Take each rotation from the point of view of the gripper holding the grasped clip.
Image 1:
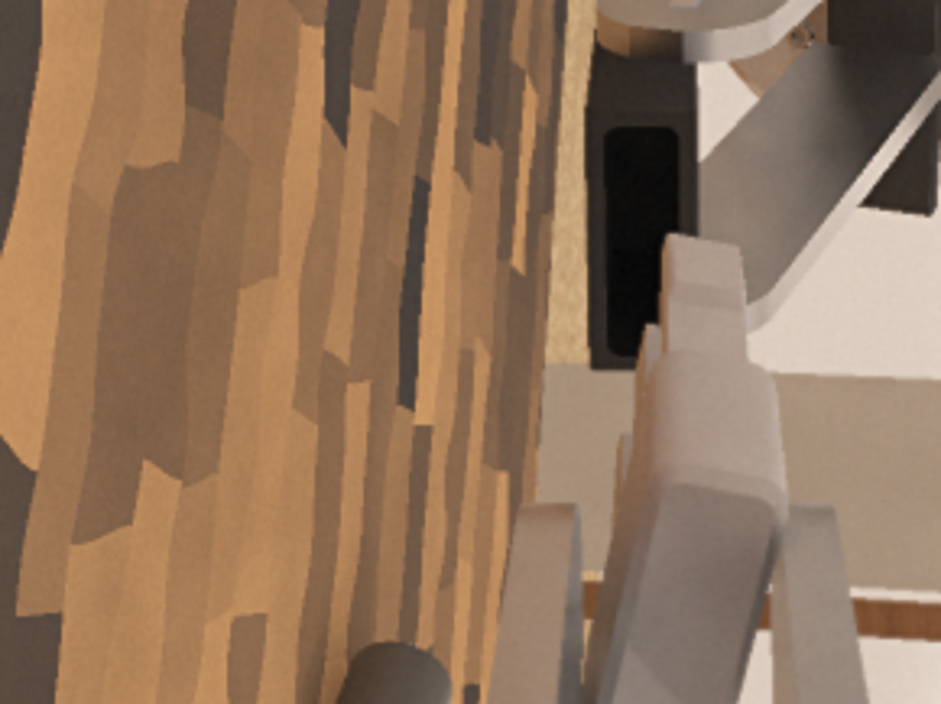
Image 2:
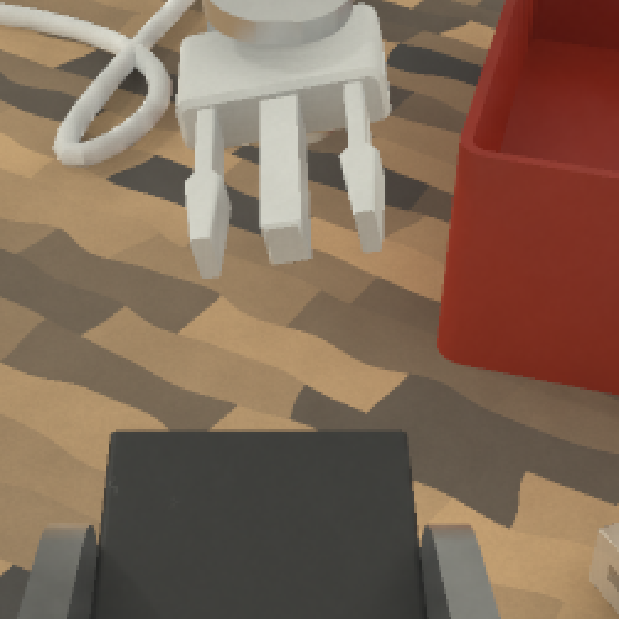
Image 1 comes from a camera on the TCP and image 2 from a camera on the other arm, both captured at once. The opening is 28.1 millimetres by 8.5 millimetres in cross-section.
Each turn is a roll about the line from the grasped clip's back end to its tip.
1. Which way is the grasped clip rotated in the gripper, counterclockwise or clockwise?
Clockwise
